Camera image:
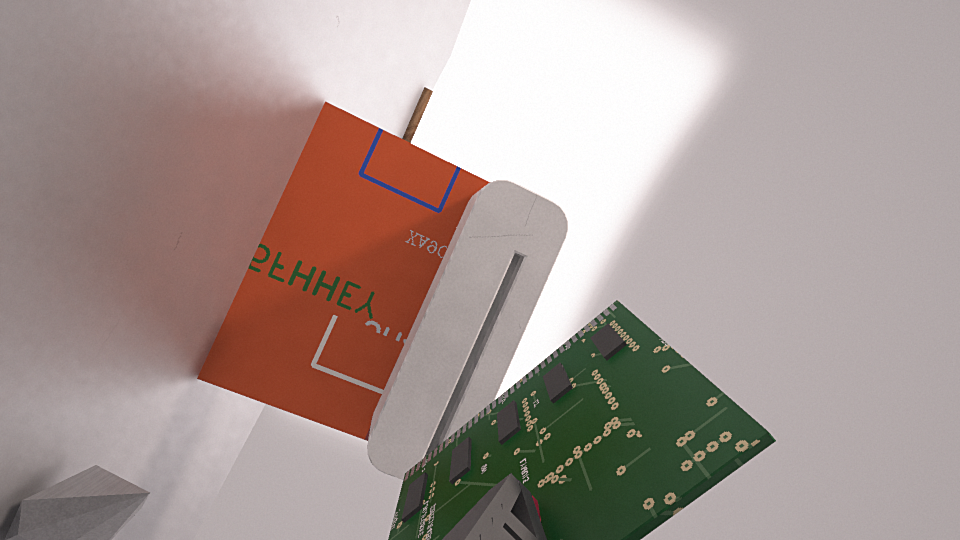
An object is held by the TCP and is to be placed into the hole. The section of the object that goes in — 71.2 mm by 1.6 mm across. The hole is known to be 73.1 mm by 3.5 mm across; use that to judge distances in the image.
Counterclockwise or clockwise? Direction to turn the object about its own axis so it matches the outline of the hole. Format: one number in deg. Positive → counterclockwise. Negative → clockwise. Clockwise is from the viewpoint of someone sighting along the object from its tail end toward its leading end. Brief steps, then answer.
Across its leading end, its midline runs from (411, 471) to (614, 305)
Matched to the hole, that would run from (453, 499) to (570, 272)
So it's rolled about 23° clockwise
So: 23

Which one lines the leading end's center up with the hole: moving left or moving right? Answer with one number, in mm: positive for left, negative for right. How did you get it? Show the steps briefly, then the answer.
Leading end at (508, 391), hole at (474, 357)
Gap along the axis ≈ 33.0 mm
Pushed straight in, it lands at (485, 360)
Its miss has a component of 10.9 px right
Scale that way ≈ 3.04 px/mm
Offset = 10.9 / 3.04 = 3.6 mm
So: 3.6

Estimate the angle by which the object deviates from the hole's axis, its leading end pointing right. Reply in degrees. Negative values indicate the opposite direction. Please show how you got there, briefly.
Leading end at (508, 391)
30 mm back along its center line: (518, 463)
If it were straight, that would be at (545, 439)
The difference has a component of 25.4 px left
At about 5.1 px/mm, that's 25.4 / 5.1 = 5.0 mm
Its tail end leans asin(5.0 / 30) = 10° that way, so its leading end points right
So: 10

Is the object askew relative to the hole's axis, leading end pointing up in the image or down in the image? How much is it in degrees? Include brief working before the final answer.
Leading end at (508, 391)
30 mm back along its center line: (518, 463)
If it were straight, that would be at (545, 439)
The difference has a component of 23.1 px down in the image
At about 5.16 px/mm, that's 23.1 / 5.16 = 4.5 mm
Its tail end leans asin(4.5 / 30) = 9° that way, so its leading end points up in the image
So: Up, 9°

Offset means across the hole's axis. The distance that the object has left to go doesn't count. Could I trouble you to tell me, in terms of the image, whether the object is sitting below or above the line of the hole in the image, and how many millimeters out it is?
Below, 1.3 mm

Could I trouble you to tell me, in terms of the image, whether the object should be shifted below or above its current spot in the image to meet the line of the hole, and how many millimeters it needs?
Above, 1.3 mm

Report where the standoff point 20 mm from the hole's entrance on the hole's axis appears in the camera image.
(485, 373)

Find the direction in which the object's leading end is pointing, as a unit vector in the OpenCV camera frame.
[0.00, -0.19, 0.98]

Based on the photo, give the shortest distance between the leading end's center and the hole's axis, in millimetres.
3.8 mm

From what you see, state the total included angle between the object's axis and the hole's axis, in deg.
13°
